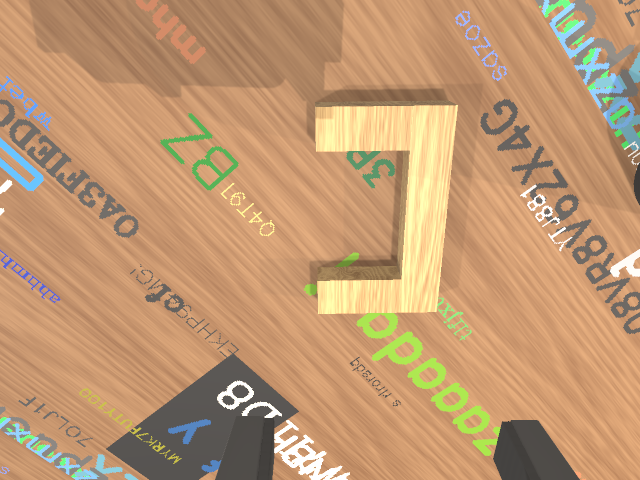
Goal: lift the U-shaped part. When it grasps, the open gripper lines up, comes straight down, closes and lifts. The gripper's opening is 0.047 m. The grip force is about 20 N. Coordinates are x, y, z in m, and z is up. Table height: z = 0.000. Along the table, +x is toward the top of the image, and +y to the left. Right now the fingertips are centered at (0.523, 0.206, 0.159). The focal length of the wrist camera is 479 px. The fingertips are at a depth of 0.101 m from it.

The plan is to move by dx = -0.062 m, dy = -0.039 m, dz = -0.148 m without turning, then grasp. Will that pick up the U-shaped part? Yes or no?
No

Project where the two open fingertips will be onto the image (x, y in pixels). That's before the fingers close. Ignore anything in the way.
(370, 309) and (456, 311)

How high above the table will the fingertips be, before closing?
0.011 m

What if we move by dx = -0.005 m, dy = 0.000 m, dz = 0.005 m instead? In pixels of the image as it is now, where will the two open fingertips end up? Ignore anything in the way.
(273, 473) and (502, 476)

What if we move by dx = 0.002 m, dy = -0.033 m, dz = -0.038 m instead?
(400, 324) and (566, 327)

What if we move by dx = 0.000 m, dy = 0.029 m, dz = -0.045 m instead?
(187, 319) and (347, 322)

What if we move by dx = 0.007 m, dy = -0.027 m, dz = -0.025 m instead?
(387, 339) and (571, 342)

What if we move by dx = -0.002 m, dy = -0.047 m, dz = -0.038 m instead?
(448, 335) and (610, 338)
